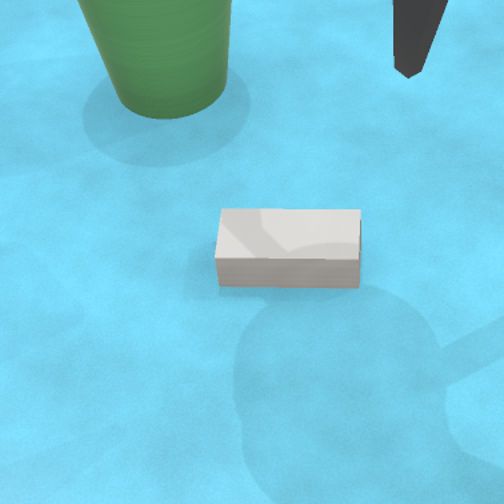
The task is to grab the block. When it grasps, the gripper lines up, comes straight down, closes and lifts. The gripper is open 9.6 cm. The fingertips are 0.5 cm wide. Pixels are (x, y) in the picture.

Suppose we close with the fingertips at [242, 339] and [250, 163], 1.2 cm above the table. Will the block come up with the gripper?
Yes.
